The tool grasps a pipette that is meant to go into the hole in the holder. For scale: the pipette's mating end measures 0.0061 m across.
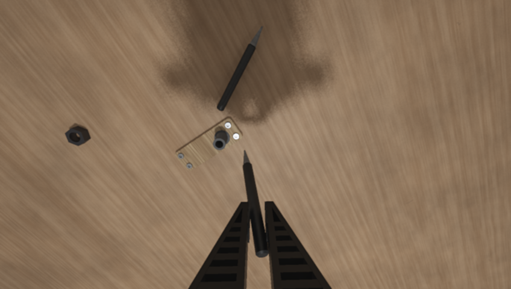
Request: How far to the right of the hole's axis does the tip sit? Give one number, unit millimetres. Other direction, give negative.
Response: 22.3
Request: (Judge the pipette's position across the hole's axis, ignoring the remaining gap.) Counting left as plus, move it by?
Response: 22.3 mm
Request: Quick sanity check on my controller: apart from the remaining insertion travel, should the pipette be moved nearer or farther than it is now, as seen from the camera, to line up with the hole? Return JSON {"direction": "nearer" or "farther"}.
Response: {"direction": "farther"}
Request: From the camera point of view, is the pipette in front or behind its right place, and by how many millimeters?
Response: In front, 9.5 mm
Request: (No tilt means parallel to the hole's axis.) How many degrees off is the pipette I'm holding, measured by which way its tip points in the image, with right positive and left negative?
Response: -14°
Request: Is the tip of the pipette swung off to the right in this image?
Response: No.
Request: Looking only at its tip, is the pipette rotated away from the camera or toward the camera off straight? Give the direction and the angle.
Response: Toward the camera, 16°
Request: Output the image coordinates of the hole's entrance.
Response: (219, 144)
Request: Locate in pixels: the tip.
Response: (244, 150)
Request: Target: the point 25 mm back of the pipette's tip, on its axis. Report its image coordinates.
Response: (248, 173)
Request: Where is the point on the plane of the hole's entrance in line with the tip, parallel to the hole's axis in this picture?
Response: (245, 141)
